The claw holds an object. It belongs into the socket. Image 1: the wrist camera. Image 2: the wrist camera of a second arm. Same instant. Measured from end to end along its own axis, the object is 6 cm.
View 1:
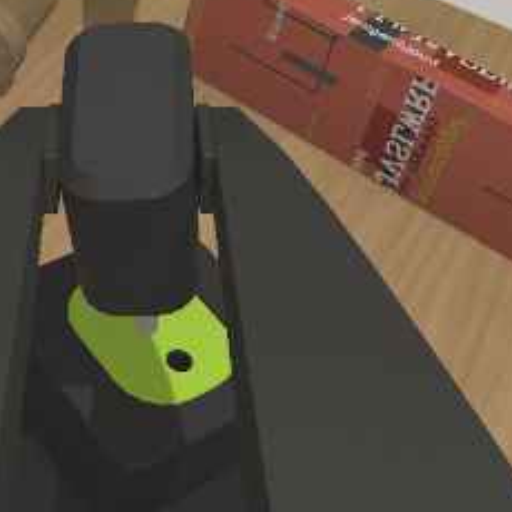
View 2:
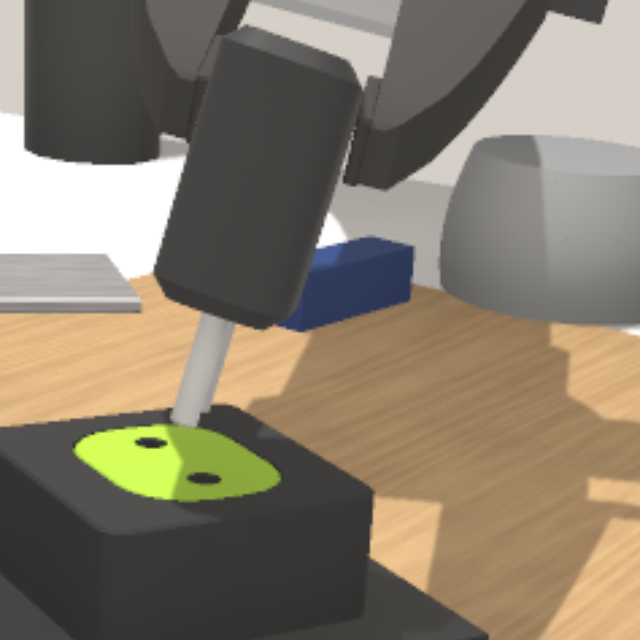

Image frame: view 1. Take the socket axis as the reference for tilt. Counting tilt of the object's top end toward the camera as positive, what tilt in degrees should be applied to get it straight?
-13°
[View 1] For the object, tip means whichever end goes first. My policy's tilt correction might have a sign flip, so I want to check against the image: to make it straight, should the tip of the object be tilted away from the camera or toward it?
The tip should be tilted toward the camera.
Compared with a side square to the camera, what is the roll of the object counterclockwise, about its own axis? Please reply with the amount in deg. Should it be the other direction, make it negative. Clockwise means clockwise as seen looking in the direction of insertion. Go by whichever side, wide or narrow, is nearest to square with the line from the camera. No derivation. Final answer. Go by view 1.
-7
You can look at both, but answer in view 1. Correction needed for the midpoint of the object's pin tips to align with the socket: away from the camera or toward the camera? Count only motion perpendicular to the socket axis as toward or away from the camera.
Toward
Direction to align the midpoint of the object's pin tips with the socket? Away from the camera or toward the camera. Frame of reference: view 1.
Toward
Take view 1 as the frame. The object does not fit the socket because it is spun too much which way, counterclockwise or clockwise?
clockwise
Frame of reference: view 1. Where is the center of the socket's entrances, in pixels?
(152, 328)
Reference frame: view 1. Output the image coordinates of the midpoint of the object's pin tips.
(148, 286)
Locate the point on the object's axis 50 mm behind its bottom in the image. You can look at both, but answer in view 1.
(129, 133)
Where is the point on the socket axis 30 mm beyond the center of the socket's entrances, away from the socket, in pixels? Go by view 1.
(178, 228)
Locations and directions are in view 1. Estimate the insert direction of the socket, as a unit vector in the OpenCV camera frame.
[-0.16, 0.75, 0.64]
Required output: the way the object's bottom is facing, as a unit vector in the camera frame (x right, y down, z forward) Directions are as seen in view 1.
[0.08, 0.63, 0.77]
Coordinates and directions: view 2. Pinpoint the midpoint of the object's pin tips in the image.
(189, 417)
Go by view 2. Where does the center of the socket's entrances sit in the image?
(176, 460)
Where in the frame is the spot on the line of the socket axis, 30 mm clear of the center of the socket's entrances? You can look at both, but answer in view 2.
(183, 283)
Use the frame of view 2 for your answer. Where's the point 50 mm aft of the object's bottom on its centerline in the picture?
(281, 113)
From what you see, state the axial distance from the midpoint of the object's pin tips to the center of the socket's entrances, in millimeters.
8.9 mm
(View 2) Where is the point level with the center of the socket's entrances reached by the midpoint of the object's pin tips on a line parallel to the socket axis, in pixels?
(187, 468)
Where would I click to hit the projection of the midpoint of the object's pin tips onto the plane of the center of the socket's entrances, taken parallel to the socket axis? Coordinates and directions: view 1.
(141, 314)
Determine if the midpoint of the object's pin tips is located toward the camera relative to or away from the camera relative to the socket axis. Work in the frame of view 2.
Toward
